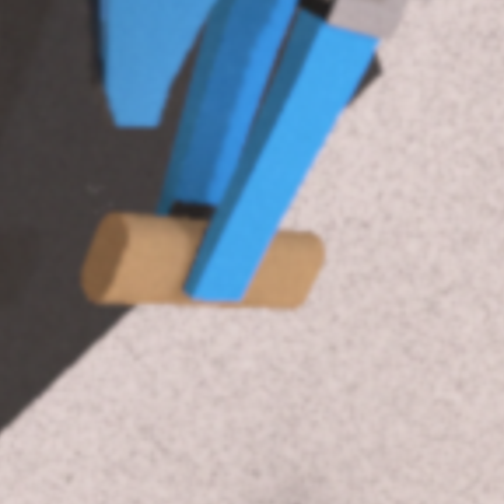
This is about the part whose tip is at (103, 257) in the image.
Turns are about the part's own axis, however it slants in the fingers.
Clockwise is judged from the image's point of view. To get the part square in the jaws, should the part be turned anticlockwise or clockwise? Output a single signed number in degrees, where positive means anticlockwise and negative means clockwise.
3

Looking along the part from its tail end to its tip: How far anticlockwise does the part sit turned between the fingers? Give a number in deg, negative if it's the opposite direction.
3

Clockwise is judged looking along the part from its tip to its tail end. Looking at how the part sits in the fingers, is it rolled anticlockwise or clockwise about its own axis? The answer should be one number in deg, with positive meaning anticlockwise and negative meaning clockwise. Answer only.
-3

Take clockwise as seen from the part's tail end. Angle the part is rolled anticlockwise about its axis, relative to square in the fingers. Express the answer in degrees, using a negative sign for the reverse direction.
3
